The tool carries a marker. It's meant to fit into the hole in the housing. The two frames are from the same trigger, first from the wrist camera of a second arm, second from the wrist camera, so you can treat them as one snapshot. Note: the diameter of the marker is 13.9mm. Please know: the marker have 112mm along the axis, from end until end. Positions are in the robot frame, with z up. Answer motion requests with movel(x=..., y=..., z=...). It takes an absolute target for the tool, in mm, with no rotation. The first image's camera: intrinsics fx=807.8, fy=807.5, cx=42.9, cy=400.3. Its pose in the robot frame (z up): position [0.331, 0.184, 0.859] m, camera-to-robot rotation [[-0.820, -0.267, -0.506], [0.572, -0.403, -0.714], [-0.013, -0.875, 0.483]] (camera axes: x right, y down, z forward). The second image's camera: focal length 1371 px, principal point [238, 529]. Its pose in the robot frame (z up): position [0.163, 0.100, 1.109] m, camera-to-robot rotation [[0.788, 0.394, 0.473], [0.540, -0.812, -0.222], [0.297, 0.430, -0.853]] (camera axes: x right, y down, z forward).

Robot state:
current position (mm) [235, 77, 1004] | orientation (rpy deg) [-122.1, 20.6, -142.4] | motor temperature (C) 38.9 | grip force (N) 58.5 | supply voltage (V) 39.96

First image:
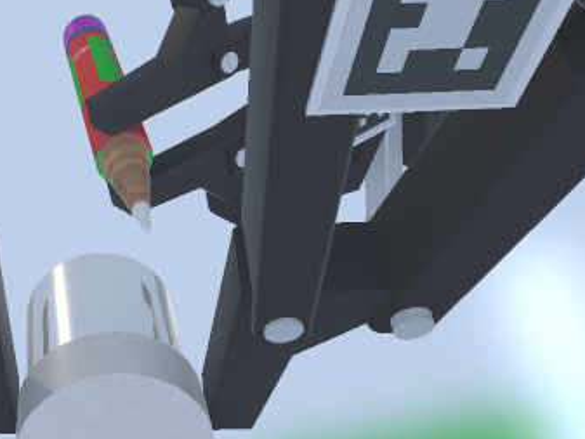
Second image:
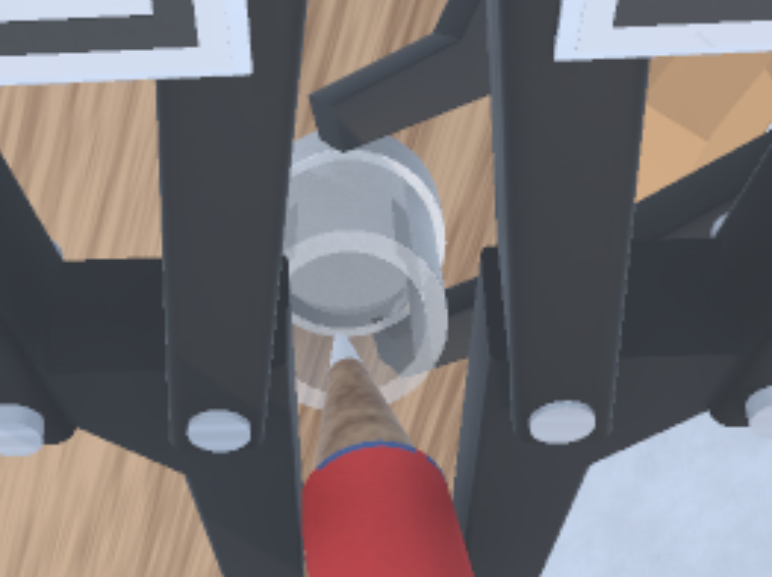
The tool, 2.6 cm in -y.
movel(x=235, y=51, z=1004)
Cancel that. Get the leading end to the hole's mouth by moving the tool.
movel(x=250, y=77, z=976)
